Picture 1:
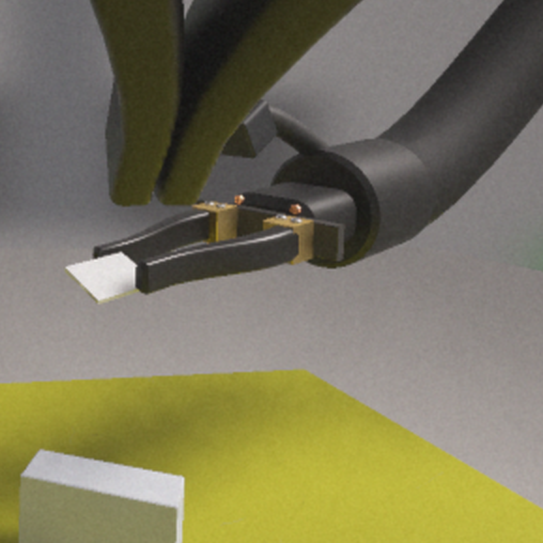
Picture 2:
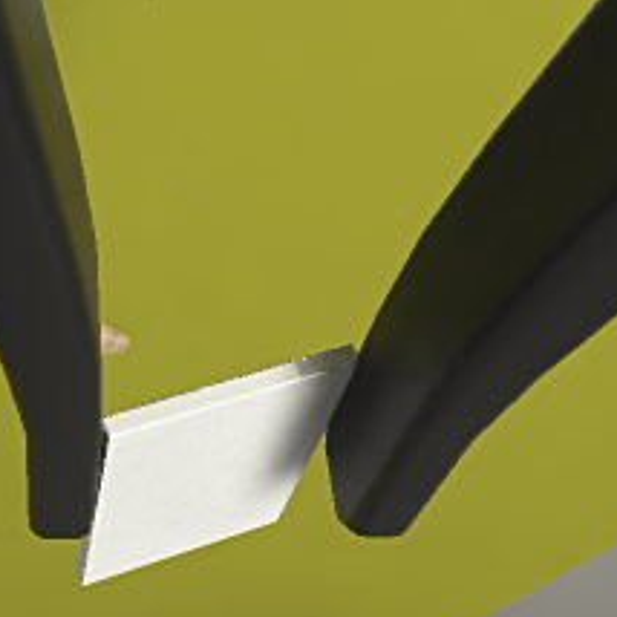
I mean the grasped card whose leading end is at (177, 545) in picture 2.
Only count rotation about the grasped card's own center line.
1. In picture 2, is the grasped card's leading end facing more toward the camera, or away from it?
away

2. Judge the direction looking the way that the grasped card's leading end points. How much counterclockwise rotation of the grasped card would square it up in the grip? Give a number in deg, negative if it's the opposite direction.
-20

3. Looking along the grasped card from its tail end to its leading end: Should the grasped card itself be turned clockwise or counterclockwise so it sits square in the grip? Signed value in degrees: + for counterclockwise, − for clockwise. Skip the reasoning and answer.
-20

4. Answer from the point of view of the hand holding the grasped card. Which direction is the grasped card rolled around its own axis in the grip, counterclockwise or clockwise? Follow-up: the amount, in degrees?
20° counterclockwise

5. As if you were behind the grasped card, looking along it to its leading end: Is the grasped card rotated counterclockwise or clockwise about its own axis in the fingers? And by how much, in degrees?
20° counterclockwise
